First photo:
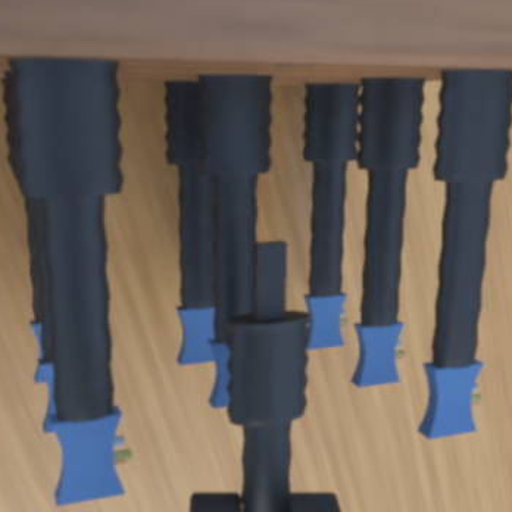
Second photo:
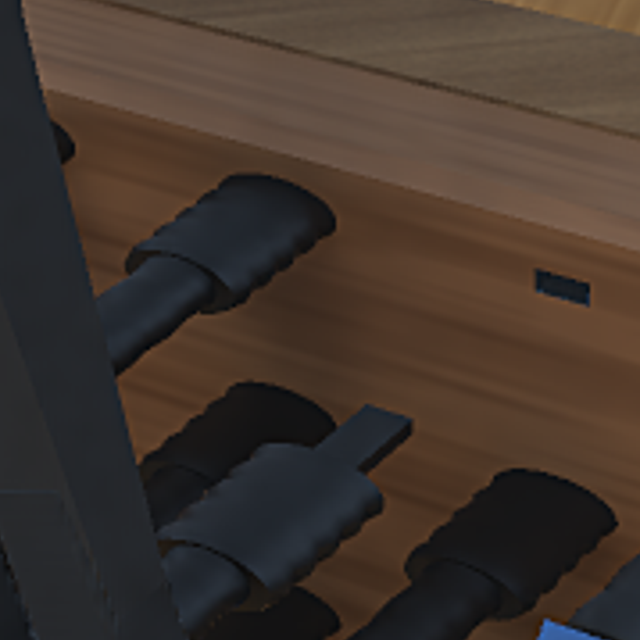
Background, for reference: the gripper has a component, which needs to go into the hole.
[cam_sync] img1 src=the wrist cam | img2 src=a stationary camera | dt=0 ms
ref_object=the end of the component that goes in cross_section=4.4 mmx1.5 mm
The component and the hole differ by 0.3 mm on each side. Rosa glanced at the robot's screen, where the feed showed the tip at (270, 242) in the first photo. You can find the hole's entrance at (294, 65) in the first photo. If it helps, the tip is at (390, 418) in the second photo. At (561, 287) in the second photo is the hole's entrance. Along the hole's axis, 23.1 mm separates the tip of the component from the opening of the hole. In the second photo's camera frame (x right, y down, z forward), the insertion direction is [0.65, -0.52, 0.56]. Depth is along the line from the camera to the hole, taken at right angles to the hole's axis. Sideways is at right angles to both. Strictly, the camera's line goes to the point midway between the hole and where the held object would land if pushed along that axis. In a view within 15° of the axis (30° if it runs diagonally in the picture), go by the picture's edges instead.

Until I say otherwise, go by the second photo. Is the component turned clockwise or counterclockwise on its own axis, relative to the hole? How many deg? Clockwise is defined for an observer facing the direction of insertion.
0 degrees
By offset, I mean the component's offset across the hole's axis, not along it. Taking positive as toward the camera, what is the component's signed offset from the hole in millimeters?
-2.5 mm
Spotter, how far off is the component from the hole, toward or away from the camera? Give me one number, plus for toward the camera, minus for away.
-2.5 mm
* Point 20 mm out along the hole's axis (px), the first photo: (290, 220)
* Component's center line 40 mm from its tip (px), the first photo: (266, 500)
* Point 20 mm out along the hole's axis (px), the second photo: (435, 396)
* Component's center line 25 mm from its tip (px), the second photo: (215, 568)
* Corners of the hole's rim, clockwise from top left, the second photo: (535, 269), (588, 284), (587, 305), (535, 290)
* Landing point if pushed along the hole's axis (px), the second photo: (536, 293)
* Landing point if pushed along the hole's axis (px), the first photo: (273, 65)
